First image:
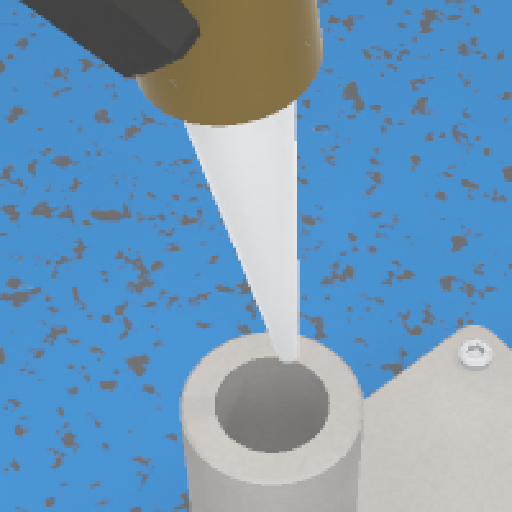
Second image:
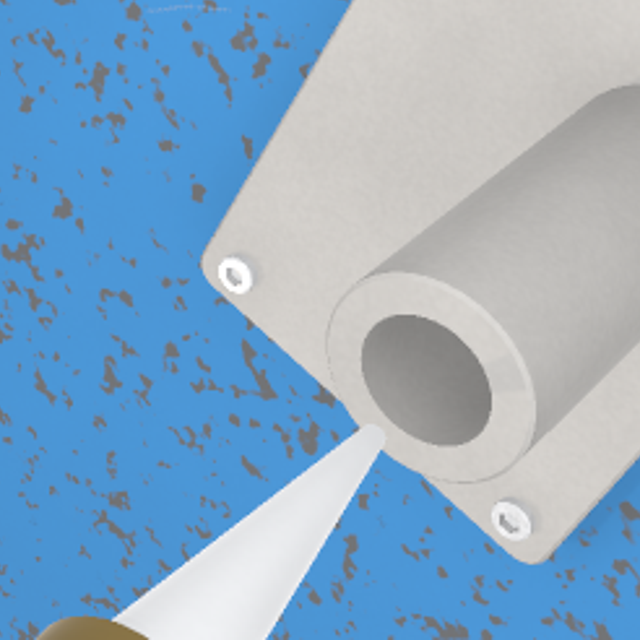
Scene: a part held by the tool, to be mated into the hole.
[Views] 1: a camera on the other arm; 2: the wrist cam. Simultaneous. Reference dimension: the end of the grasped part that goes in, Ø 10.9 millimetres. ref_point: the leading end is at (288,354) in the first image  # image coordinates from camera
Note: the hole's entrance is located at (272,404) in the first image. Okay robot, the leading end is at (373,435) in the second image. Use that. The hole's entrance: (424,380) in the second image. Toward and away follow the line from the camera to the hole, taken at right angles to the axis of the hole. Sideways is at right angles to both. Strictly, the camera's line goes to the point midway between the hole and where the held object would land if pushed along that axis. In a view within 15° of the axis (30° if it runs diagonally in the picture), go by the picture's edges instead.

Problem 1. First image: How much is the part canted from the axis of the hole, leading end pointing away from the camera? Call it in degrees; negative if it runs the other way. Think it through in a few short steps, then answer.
If it were straight, the part would be seen about 35° from end-on
It's seen about 36° from end-on
Its tail end leans 36 - 35 = 1° away from the camera, so its leading end points toward the camera
Answer: -1
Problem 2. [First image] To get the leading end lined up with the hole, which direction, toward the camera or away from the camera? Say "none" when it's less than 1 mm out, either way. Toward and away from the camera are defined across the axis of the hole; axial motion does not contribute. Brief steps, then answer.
The first image: leading end at (288,354), hole at (272,404)
The second image: leading end at (373,435), hole at (424,380)
Let g be the gap along the axis, d the offset away from the first image's camera, and s the offset to the right in the first image
s ≈ 1.8 mm
In the first image it looks 5.3 mm out along the axis: 0.55 g + 0.83 d - 0.01 s = 5.3
In the second image it looks 0.6 mm across the axis (down is positive): 0.85 d - 0.53 s = 0.6
Solving: g = 6.9 mm, d = 1.8 mm
Answer: Toward
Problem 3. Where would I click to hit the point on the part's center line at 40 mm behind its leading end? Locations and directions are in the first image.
(232,74)
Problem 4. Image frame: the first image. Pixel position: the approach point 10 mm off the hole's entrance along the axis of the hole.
(271,350)
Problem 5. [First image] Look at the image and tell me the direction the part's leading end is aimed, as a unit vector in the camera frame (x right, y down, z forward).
[0.06, 0.49, 0.87]
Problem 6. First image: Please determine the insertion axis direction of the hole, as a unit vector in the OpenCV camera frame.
[-0.05, 0.49, 0.87]
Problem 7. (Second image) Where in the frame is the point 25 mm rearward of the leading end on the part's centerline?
(236,588)
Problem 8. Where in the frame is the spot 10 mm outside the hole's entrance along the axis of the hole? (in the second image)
(364,433)
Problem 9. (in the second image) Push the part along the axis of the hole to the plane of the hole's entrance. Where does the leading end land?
(413,400)
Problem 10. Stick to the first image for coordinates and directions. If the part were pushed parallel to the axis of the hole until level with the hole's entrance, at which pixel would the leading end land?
(288,390)
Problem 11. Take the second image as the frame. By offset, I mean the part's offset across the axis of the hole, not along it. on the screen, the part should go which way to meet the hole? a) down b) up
b
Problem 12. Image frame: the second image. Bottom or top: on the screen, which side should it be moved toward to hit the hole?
top
